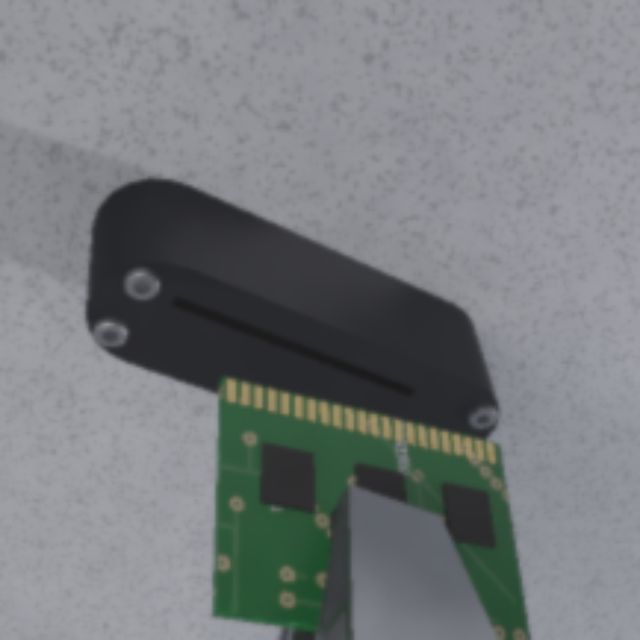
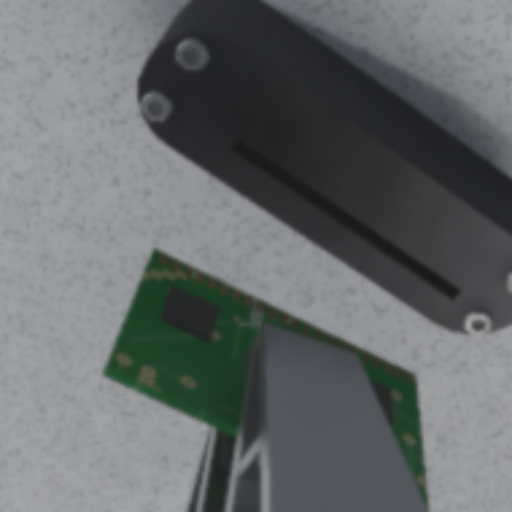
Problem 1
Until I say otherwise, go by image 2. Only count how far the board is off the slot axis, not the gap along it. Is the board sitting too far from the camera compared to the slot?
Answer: Yes

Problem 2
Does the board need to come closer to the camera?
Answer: Yes.

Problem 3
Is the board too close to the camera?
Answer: No.

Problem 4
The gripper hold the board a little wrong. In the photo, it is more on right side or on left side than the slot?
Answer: Left side

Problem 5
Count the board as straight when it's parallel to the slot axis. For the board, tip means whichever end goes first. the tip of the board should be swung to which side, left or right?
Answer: right

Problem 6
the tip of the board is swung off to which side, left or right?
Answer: left

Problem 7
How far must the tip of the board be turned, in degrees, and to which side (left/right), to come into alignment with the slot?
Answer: 3 degrees, right

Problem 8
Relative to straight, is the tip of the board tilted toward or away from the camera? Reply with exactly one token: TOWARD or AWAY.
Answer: AWAY

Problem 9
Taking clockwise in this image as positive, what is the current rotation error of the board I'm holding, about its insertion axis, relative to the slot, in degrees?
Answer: -8°
